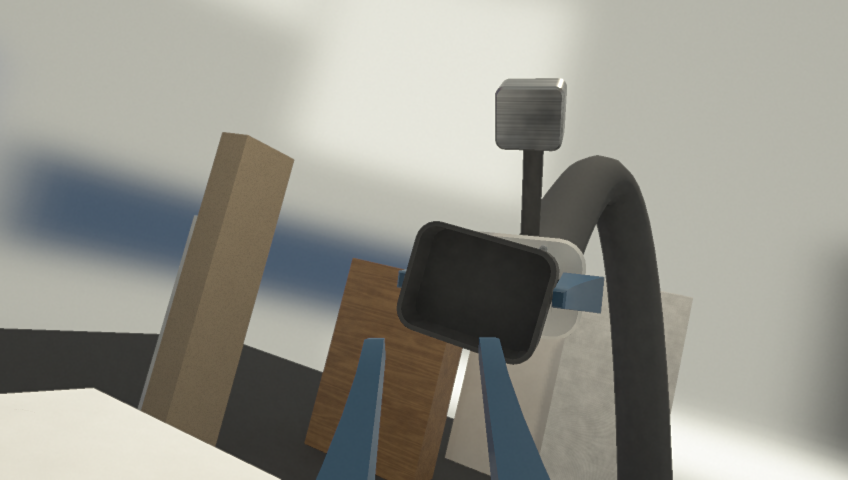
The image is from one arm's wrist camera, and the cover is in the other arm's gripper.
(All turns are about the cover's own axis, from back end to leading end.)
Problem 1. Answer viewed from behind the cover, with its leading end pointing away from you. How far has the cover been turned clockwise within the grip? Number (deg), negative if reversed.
-10
